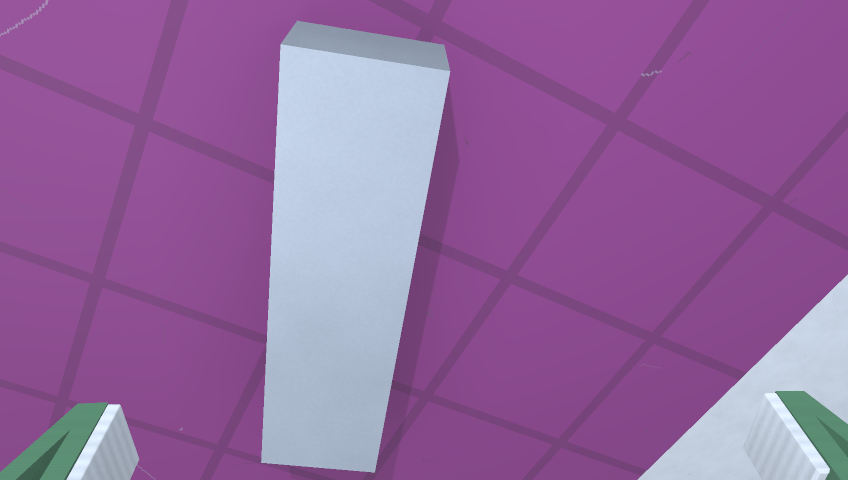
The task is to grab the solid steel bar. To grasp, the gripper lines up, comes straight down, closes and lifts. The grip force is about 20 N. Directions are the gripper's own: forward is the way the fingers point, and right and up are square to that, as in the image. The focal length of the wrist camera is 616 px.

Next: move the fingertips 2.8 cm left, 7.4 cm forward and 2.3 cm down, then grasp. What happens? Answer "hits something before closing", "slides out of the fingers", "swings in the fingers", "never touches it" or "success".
success

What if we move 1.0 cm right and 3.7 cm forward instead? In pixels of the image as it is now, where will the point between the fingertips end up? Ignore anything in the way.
[480, 297]

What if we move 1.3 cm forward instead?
[441, 371]

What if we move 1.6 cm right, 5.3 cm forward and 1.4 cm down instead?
[495, 303]

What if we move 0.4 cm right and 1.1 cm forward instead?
[462, 378]
